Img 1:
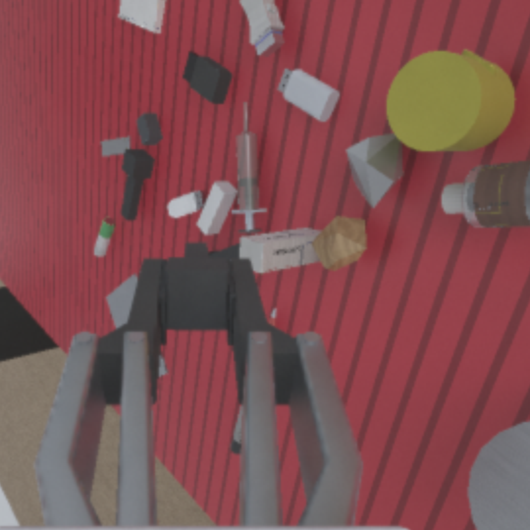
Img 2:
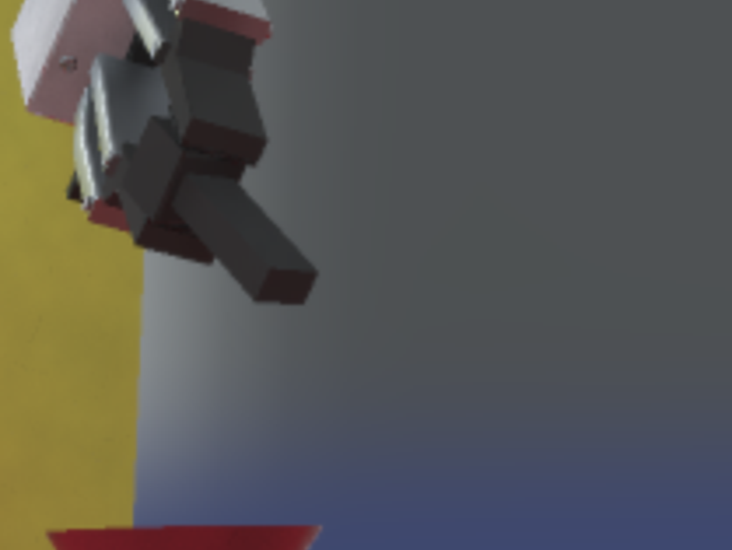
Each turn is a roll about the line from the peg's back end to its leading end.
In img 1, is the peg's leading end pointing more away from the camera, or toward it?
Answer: Away
